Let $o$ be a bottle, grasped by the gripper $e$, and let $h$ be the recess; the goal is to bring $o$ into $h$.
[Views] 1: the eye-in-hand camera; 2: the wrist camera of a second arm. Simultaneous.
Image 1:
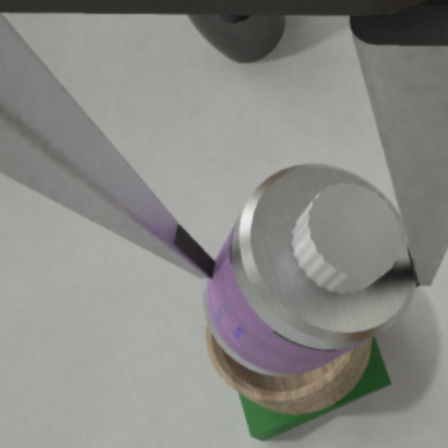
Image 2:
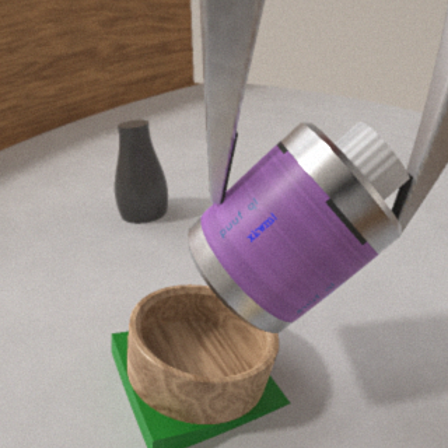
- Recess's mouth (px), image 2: (205, 326)
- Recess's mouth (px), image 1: (282, 325)
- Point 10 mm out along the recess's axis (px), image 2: (210, 304)
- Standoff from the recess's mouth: 23.0 mm

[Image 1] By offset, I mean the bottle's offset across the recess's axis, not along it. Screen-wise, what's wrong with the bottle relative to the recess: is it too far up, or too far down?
It's too far down on the screen.

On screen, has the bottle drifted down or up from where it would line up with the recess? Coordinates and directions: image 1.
Down
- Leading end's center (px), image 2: (235, 279)
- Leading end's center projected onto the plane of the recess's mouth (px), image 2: (222, 331)

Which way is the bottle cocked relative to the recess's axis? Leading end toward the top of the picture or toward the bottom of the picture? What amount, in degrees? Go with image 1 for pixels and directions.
Up, 3°

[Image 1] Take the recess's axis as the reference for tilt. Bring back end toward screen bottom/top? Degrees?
Toward screen top, 3°
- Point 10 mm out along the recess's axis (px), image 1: (273, 315)
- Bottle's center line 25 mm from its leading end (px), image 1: (303, 283)
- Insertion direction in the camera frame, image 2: [-0.19, 0.84, 0.51]
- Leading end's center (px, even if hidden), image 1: (279, 306)

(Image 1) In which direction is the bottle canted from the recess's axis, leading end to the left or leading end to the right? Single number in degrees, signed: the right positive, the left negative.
-34

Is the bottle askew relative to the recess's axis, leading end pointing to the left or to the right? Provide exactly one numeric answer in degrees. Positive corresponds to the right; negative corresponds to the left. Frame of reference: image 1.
-34
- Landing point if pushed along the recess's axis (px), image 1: (299, 330)

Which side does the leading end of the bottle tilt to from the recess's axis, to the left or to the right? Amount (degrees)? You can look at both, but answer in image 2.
Left, 33°

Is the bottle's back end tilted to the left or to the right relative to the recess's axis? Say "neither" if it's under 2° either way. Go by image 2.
Right
